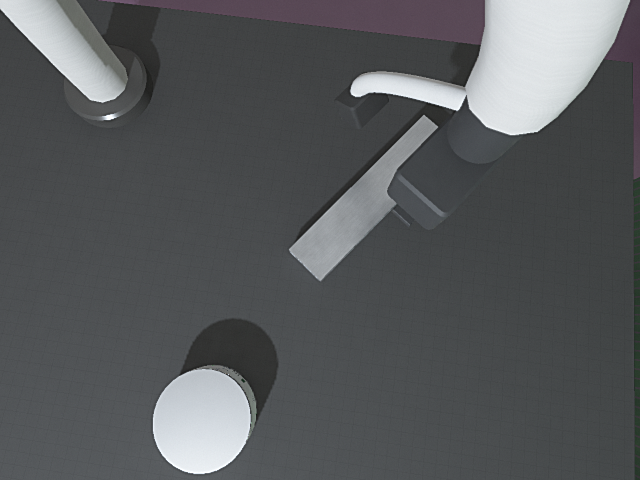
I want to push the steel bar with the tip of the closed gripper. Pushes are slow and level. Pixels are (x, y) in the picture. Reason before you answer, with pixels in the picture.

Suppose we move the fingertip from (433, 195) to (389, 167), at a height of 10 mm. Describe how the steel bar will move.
Center of mass: (373, 197)
Looking along the push, its line passes 35 mm right of the center of mass.
Pushing on the right turns it counterclockwise.
Answer: It slides, and turns counterclockwise by about 20° (seen from above).
